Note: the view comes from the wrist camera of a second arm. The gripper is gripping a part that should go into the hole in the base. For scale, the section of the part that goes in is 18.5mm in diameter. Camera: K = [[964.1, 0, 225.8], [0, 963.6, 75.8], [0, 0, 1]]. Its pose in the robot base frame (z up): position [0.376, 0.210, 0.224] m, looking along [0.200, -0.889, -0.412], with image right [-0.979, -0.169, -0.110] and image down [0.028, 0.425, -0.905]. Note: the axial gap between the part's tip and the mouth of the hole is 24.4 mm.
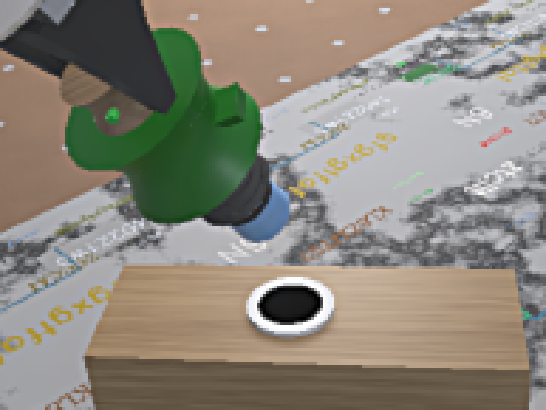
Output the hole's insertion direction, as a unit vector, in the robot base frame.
[0.00, 0.00, -1.00]

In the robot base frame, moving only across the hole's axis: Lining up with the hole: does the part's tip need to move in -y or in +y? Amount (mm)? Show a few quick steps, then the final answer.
Move right ≈ 4.6 mm, along [-0.98, -0.18, 0.00]
Move away from the camera ≈ -11.1 mm, along [0.18, -0.98, 0.00]
y: 4.6 × -0.18 + -11.1 × -0.98 = 10.0 mm
Answer: +y, 10.0 mm

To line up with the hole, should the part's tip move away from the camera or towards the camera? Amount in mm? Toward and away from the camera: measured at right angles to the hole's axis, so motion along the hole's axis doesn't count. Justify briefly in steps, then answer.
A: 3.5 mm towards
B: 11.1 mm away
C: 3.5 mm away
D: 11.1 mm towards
Bottom at [265, 216], hole at [290, 303]
Gap along the axis ≈ 24.4 mm
Pushed straight in, it lands at [272, 282]
Its miss has a component of 22.5 px away from the camera
Scale that way ≈ 2.03 px/mm
Offset = 22.5 / 2.03 = 11.1 mm
Answer: D

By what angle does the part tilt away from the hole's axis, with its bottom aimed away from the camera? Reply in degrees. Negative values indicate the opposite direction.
21

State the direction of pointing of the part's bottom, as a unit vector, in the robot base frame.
[-0.41, -0.39, -0.82]

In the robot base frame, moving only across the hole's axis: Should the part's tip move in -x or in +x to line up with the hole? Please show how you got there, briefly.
Move right ≈ 4.6 mm, along [-0.98, -0.18, 0.00]
Move away from the camera ≈ -11.1 mm, along [0.18, -0.98, 0.00]
x: 4.6 × -0.98 + -11.1 × 0.18 = -6.5 mm
Answer: -x
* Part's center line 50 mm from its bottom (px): [165, 127]
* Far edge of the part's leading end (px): [259, 195]
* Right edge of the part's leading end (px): [290, 205]
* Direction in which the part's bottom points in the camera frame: [0.56, 0.57, 0.60]
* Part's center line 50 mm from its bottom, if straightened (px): [248, 65]
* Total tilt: 35°
